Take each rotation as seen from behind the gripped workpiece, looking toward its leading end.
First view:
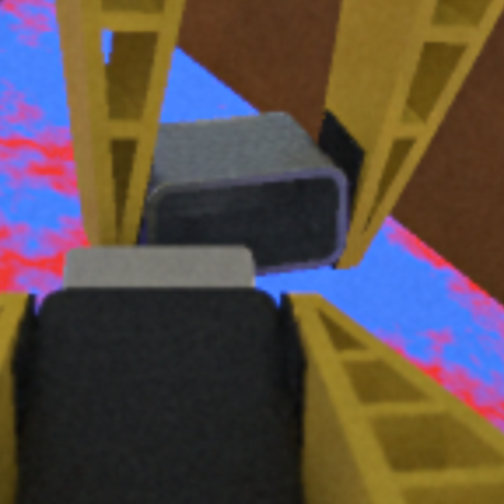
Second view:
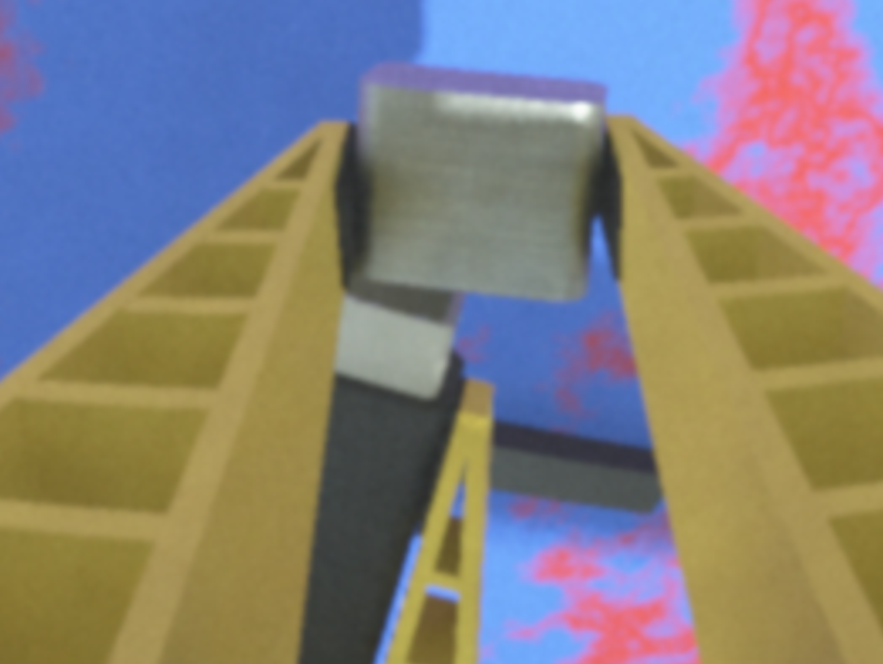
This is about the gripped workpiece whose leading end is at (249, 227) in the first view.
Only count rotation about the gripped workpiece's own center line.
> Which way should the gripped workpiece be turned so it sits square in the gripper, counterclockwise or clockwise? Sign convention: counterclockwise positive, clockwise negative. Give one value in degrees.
8.2
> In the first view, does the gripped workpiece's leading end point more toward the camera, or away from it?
toward
